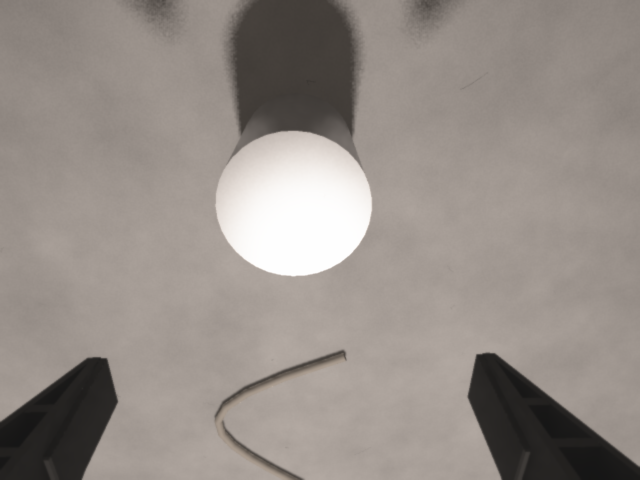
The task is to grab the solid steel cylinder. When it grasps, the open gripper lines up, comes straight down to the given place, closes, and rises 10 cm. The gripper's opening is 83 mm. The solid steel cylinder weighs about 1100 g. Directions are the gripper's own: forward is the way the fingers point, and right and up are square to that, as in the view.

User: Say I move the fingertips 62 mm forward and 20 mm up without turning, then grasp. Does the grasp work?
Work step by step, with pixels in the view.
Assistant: Open fingertips: (170, 197) and (420, 197)
Their height above the table: 64 mm
Way in: clear.
The fingers overlap it by 6 mm from their tips.
Width at the pads: 49 mm
Once gripped, the pads press on it head-on.
Weight: about 1100 g
Center of mass: (296, 174), 2 mm horizontally from the middle of where it's gripped
The pads can hold that.
Answer: Yes.
